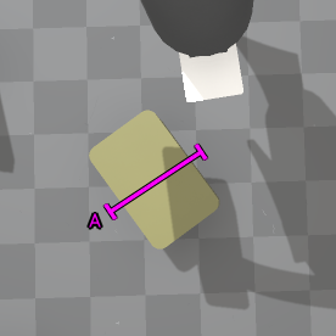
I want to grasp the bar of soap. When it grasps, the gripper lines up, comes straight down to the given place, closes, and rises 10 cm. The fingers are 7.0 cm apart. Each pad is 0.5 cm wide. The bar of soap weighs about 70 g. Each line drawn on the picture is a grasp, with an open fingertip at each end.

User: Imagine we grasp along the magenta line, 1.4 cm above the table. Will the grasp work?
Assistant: Yes.
